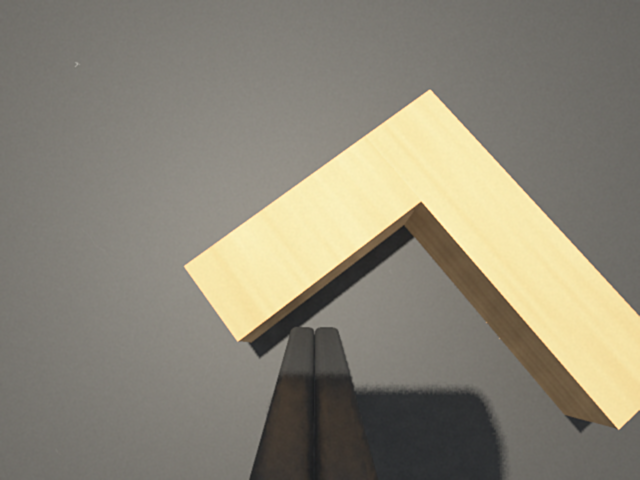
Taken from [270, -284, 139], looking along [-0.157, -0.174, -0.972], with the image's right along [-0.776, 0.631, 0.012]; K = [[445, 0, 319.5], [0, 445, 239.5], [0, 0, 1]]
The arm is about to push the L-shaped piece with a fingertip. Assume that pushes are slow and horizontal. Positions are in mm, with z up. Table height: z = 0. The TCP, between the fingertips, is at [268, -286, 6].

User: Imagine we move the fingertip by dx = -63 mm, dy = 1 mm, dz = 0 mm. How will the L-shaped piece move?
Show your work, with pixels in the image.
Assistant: The push goes from [314, 335] to [471, 209].
In the image, it goes mostly right.
The center of mass is at [424, 249]. Projected to the push's height, it's at [419, 253].
The push's line passes through the center of mass.
Pushing right, through the center of mass, slides it with almost no turn.
Answer: It slides along with almost no turn.

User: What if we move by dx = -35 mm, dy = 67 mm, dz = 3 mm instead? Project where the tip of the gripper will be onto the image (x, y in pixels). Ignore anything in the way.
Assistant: [568, 448]

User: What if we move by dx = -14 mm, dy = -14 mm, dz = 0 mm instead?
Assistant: [320, 267]

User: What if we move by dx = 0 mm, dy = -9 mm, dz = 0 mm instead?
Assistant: [296, 312]

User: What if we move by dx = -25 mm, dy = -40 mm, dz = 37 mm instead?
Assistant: [291, 128]
